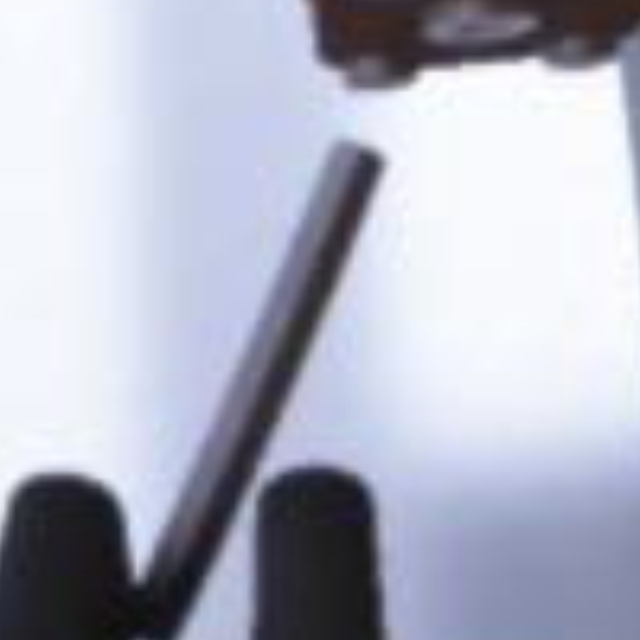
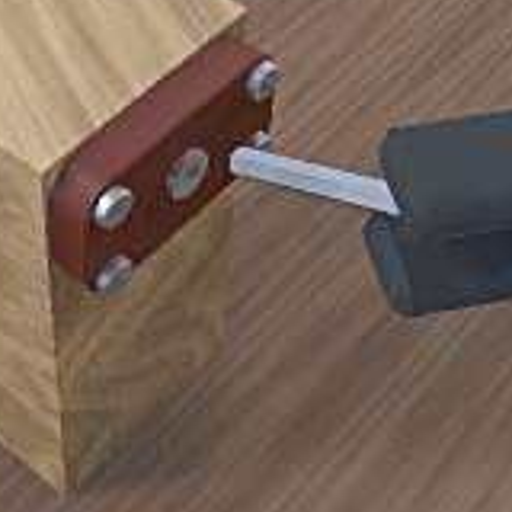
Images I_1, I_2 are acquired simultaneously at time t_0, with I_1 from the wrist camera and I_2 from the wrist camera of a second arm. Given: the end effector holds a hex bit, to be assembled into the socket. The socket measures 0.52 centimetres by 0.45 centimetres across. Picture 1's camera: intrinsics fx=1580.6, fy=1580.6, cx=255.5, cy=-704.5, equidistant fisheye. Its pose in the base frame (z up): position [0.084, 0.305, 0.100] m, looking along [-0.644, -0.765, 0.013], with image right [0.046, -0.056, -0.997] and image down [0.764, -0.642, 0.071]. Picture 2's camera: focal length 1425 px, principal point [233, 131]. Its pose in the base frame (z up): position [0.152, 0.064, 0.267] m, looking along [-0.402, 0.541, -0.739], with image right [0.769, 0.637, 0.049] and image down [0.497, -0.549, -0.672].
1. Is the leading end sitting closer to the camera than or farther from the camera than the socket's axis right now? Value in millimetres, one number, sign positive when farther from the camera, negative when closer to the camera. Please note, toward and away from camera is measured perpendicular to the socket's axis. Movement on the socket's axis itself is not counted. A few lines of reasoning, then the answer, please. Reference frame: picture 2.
Picture 2: leading end at [238, 161], socket at [191, 176]
Picture 1: leading end at [362, 148], socket at [481, 28]
Let g be the gap along the axis, d the offset away from picture 2's camera, and s the offset downward in picture 2
s ≈ -6.2 mm
In picture 2 it looks 4.9 mm out along the axis: 0.91 g + 0.41 d + 0.01 s = 4.9
In picture 1 it looks -9.7 mm across the axis (right is positive): 0.88 d + 0.48 s = -9.7
Solving: g = 8.9 mm, d = -7.6 mm
So: -7.6

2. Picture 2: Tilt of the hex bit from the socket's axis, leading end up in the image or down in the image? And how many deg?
down, 14°

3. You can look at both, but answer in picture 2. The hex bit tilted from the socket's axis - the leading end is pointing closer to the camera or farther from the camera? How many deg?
farther, 21°
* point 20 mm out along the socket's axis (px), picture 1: [506, 279]
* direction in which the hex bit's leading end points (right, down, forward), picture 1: [0.38, -0.72, 0.58]
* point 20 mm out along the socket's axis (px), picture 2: [286, 240]
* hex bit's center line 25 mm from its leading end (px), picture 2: [362, 192]
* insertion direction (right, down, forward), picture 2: [-0.77, -0.50, 0.40]
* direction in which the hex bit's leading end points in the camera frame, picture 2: [-0.72, -0.17, 0.67]
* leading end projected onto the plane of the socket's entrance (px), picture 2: [195, 133]
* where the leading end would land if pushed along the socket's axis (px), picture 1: [354, 37]
